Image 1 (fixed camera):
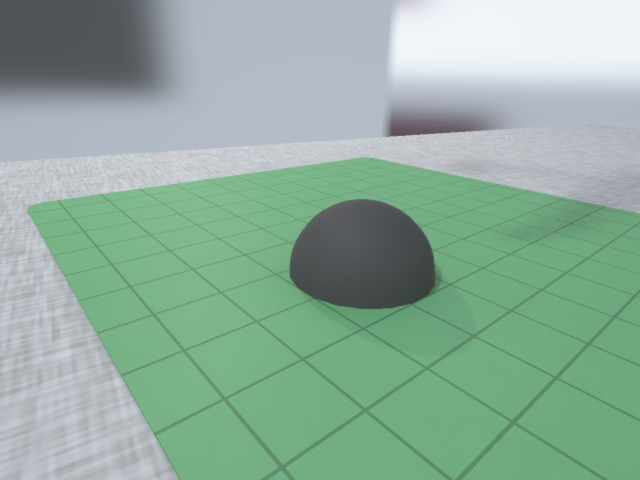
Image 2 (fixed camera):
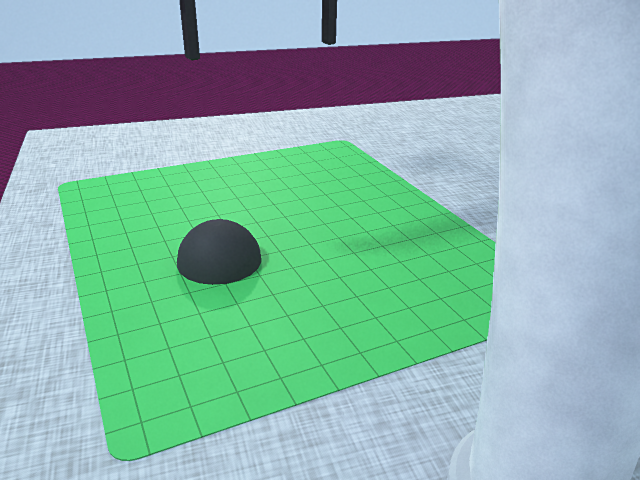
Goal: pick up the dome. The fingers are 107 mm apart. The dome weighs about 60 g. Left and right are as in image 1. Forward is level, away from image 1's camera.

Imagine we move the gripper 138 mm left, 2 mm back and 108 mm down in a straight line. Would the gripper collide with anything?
No
